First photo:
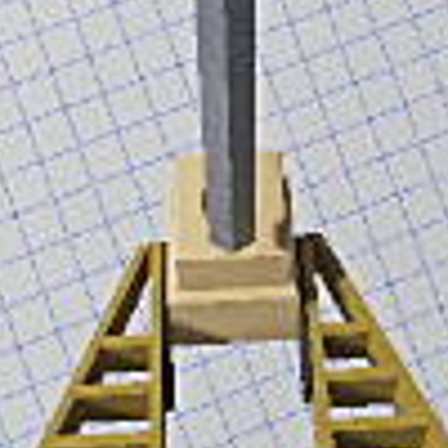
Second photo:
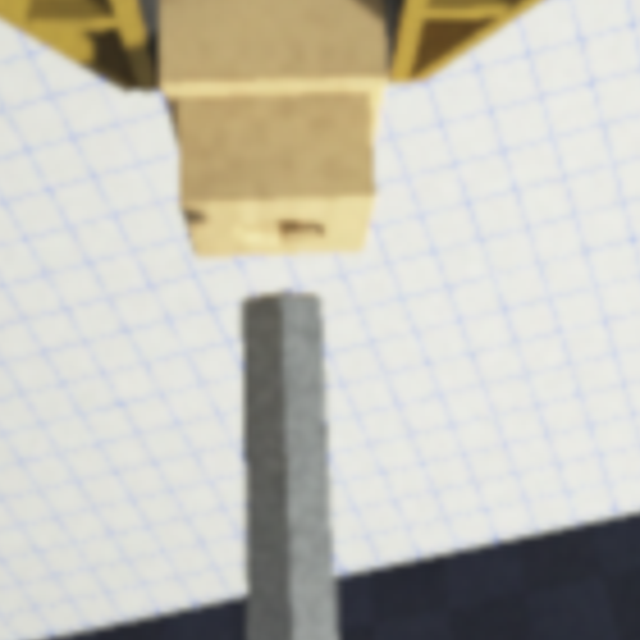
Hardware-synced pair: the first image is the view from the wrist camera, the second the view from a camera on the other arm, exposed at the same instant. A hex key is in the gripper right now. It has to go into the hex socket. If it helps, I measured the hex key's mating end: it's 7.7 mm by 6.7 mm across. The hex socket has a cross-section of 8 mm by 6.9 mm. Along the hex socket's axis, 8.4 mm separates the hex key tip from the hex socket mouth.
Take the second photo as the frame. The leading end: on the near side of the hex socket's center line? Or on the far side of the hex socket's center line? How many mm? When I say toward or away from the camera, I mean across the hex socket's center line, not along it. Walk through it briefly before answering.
The second photo: leading end at (281, 299), hex socket at (279, 232)
The first photo: leading end at (232, 232), hex socket at (230, 201)
Let g be the gap along the axis, d the offset away from the second photo's camera, and s the offset to the right in the second photo
s ≈ 0.0 mm
In the second photo it looks 5.5 mm out along the axis: 0.97 g + 0.26 d = 5.5
In the first photo it looks -4.2 mm out along the axis: 0.51 g + 0.86 d - 0.01 s = -4.2
Solving: g = 8.3 mm, d = -9.8 mm
So: 9.8 mm to the near side
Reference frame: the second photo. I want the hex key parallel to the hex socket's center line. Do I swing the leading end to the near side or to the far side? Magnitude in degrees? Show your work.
If it were straight, the hex key would be seen about 78° from end-on
It's seen about 78° from end-on
Its tail end leans 78 - 78 = 0°
So: 0 degrees
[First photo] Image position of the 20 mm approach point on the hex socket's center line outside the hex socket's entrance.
(227, 127)
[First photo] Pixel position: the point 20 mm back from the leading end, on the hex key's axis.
(229, 154)
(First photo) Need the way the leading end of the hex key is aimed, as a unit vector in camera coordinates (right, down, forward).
[-0.01, 0.67, 0.74]
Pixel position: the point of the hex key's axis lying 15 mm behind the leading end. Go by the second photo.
(286, 488)
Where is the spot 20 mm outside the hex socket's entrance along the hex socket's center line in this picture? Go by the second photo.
(286, 455)
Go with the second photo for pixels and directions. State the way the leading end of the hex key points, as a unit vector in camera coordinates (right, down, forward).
[-0.04, -0.93, 0.37]
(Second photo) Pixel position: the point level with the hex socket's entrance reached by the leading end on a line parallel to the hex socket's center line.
(278, 201)
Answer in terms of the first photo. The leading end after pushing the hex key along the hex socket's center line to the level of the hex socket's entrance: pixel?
(232, 260)
